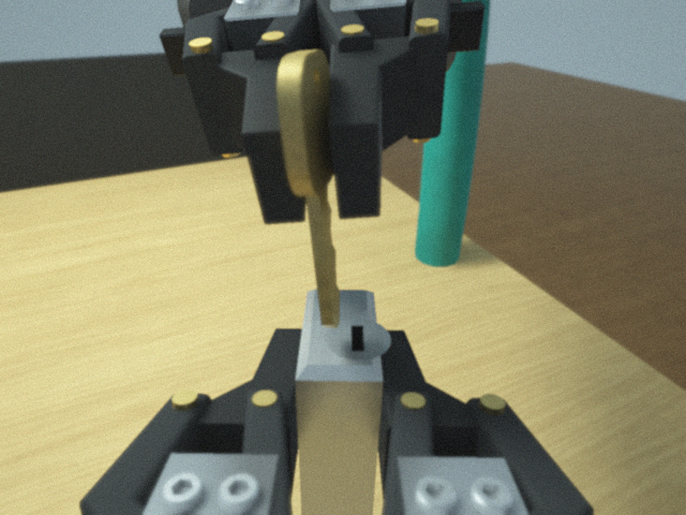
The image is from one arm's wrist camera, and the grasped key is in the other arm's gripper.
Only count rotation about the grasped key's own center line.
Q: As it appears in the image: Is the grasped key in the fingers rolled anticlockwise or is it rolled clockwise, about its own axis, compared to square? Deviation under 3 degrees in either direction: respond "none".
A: Clockwise
